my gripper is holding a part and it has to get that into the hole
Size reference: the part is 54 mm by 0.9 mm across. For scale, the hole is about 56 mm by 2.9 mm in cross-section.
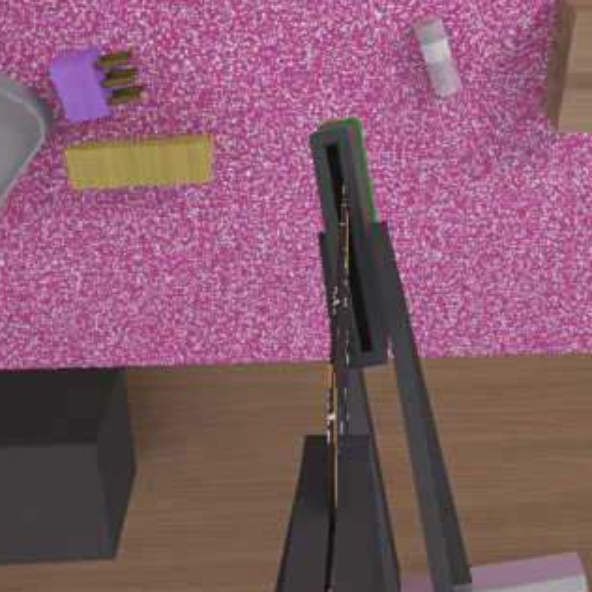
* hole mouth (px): [348, 249]
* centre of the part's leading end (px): [345, 286]
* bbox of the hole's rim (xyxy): [324, 144, 371, 353]
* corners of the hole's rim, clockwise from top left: [324, 146], [335, 144], [371, 352], [360, 353]
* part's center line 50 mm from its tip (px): [340, 403]
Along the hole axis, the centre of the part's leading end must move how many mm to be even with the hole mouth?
Unclear when looking along the axis: about 0 to 20 mm. A side view would settle it.
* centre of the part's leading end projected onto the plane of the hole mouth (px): [347, 279]
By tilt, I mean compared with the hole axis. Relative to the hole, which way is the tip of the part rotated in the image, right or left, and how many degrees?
Left, 3 degrees
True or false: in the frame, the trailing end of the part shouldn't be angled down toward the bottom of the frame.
True
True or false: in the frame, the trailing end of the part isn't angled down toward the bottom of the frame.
False
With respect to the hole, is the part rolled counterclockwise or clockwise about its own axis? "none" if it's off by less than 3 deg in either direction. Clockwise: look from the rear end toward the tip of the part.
clockwise
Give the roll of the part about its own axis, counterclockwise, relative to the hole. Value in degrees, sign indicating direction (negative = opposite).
-10
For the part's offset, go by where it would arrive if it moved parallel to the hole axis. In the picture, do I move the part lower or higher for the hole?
Move it higher in the picture.
